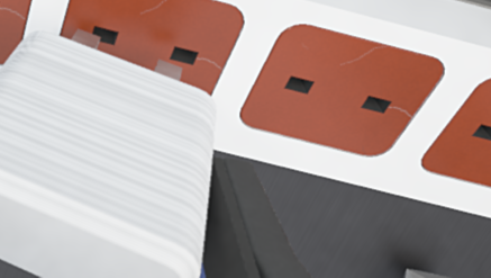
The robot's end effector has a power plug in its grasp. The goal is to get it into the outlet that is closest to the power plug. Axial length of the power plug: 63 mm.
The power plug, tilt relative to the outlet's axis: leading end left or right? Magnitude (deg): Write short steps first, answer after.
Leading end at [127, 53]
50 mm back along its center line: [71, 191]
If it were straight, that would be at [127, 210]
The difference has a component of 55.6 px left
At about 5.6 px/mm, that's 55.6 / 5.6 = 9.9 mm
Its back end leans asin(9.9 / 50) = 11° that way, so its leading end points right
Answer: Right, 11 deg
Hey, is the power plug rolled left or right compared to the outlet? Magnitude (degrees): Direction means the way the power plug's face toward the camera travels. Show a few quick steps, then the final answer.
Across its leading end, its midline runs from [76, 34] to [180, 73]
Matched to the outlet, that would run from [76, 34] to [180, 73]
So it's rolled about 0°
Answer: 0 deg
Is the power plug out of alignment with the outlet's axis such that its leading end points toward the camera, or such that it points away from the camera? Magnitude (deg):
Away, 4 deg
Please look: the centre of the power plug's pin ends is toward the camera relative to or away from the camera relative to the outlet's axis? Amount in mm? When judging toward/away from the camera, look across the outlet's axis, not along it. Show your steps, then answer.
Leading end at [127, 53], outlet at [144, 45]
Gap along the axis ≈ 5.2 mm
Pushed straight in, it lands at [127, 42]
Its miss has a component of 3.6 px toward the camera
Scale that way ≈ 3.17 px/mm
Offset = 3.6 / 3.17 = 1.1 mm
Answer: Toward, 1.1 mm
